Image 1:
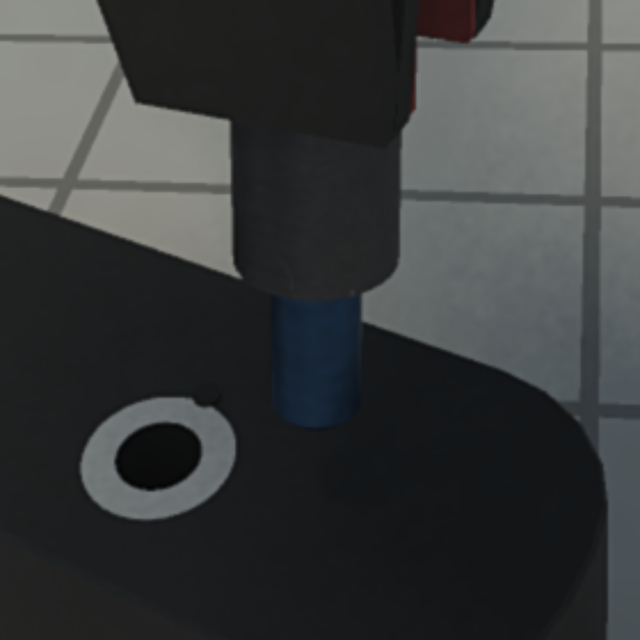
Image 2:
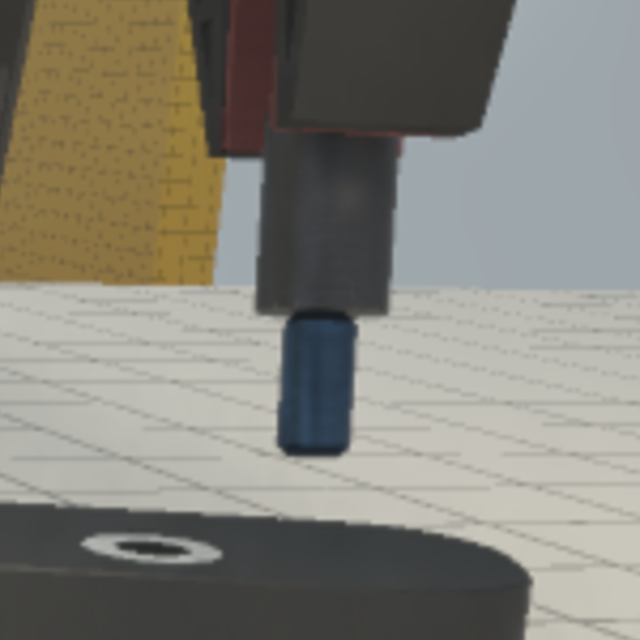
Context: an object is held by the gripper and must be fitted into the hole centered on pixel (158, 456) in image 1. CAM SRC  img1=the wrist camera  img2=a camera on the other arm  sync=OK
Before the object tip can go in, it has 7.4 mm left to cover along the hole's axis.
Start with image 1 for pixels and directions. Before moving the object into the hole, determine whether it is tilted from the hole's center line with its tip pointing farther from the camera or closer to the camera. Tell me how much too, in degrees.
closer, 10°
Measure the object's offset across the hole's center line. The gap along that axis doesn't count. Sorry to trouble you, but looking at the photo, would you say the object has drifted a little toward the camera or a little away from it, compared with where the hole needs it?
toward
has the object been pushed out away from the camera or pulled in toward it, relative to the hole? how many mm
pulled in toward the camera, 5.8 mm
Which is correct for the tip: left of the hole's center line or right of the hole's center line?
right
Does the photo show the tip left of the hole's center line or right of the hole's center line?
right
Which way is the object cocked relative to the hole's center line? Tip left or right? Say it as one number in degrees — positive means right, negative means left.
-7
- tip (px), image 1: (316, 411)
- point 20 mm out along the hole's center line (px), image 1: (111, 224)
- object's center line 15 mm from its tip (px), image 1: (315, 195)
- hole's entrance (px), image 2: (151, 548)
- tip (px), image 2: (312, 457)
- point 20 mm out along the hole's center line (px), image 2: (179, 287)
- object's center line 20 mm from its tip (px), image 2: (328, 194)
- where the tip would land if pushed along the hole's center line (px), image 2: (300, 551)
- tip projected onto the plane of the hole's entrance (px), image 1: (326, 493)
